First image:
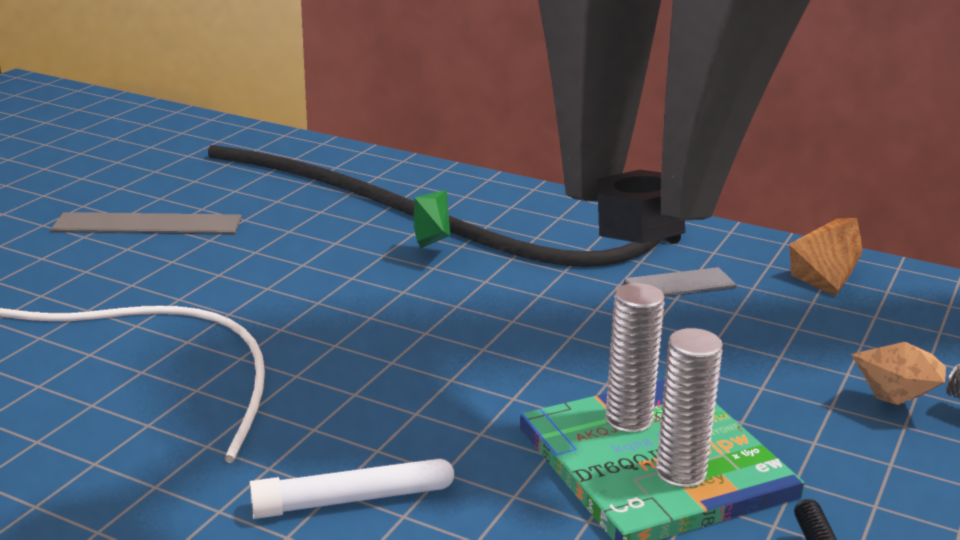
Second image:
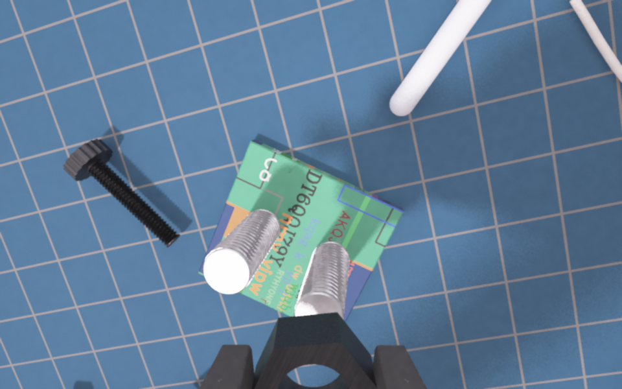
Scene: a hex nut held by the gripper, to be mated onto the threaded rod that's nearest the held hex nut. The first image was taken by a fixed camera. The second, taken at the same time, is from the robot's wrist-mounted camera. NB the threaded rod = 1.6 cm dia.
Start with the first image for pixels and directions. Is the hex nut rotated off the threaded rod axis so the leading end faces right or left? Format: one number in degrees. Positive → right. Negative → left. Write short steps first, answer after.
Leading end at (641, 226)
10 mm back along its center line: (640, 195)
If it were straight, that would be at (644, 196)
The difference has a component of 3.5 px left
At about 3.33 px/mm, that's 3.5 / 3.33 = 1.1 mm
Its back end leans asin(1.1 / 10) = 6° that way, so its leading end points right
Answer: 6
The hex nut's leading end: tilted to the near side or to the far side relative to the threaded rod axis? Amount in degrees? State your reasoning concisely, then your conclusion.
If it were straight, the hex nut would be seen about 66° from end-on
It's seen about 69° from end-on
Its back end leans 69 - 66 = 3° to the far side, so its leading end points to the near side
Answer: 3° to the near side
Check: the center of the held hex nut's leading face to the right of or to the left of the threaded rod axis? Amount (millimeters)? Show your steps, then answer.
Leading end at (641, 226), threaded rod at (639, 293)
Gap along the axis ≈ 23.0 mm
Pushed straight on, it lands at (635, 293)
Its miss has a component of 4.0 px left
Scale that way ≈ 3.21 px/mm
Offset = 4.0 / 3.21 = 1.2 mm
Answer: 1.2 mm left
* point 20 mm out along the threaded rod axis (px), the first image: (644, 236)
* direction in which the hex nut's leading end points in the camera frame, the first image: [0.08, 0.92, 0.38]
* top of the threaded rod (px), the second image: (318, 315)
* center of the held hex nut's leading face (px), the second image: (313, 359)
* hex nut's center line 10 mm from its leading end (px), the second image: (313, 385)
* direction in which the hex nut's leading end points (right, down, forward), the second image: [0.01, -0.22, 0.98]
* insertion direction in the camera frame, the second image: [0.13, -0.23, 0.97]
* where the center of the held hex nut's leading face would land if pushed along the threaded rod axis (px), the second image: (322, 314)
